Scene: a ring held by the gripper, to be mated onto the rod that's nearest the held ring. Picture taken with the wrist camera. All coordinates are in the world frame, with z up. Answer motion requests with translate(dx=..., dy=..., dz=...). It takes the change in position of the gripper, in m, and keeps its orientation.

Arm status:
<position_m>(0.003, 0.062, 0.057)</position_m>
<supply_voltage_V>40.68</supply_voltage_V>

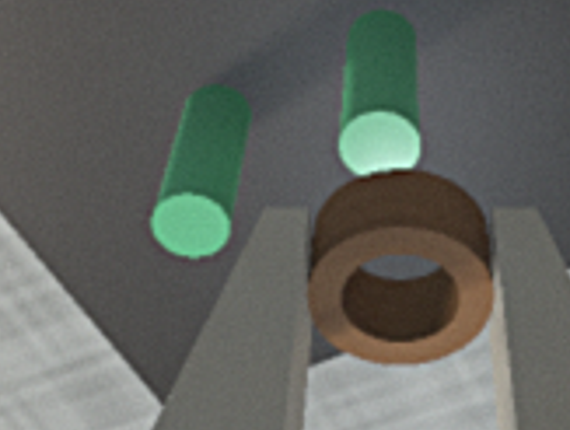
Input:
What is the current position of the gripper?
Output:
(0.003, 0.062, 0.057)
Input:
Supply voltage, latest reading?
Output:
40.68 V
